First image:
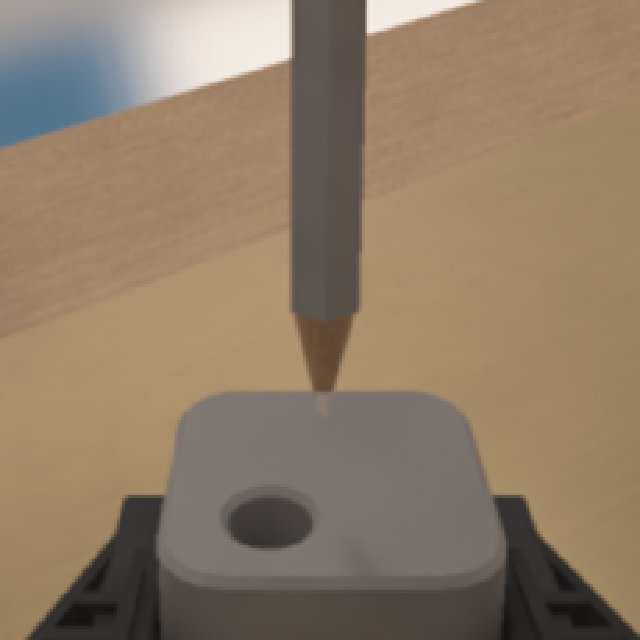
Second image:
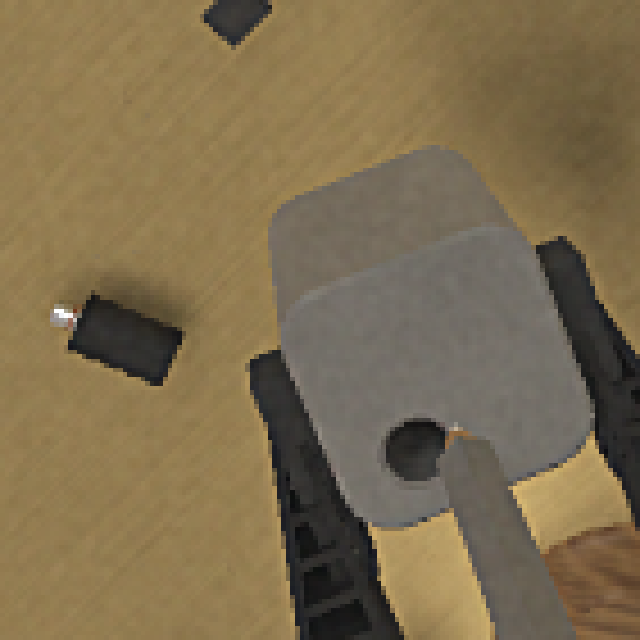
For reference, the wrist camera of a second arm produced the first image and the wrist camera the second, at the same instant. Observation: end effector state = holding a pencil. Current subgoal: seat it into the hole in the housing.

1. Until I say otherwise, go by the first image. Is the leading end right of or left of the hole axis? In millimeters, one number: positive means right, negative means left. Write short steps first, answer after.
Leading end at (322, 413), hole at (269, 516)
Gap along the axis ≈ 8.4 mm
Pushed straight in, it lands at (321, 487)
Its miss has a component of 51.7 px right
Scale that way ≈ 10.19 px/mm
Offset = 51.7 / 10.19 = 5.1 mm
=> 5.1
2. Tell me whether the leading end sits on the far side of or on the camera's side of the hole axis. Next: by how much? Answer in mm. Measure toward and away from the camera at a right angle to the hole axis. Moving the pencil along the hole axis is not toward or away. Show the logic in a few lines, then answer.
The first image: leading end at (322, 413), hole at (269, 516)
The second image: leading end at (454, 428), hole at (419, 453)
Let g be the gap along the axis, d the offset away from the first image's camera, and s the offset to the right in the first image
s ≈ 5.1 mm
In the first image it looks 9.4 mm out along the axis: 0.8 g + 0.6 d - 0.02 s = 9.4
In the second image it looks -1.5 mm out along the axis: 0.37 g - 0.93 d - 0.06 s = -1.5
Solving: g = 8.4 mm, d = 4.6 mm
=> far side, 4.6 mm
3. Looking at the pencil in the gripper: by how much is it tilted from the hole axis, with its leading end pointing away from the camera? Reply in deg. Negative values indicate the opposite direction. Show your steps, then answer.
If it were straight, the pencil would be seen about 58° from end-on
It's seen about 58° from end-on
Its rear end leans 58 - 58 = 0°
=> 0
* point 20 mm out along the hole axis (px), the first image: (268, 328)
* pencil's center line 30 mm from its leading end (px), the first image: (326, 118)
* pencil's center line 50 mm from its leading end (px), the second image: (529, 618)
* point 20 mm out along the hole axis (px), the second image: (439, 516)
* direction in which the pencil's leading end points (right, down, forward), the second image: [-0.21, -0.26, 0.94]
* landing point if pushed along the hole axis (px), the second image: (445, 405)
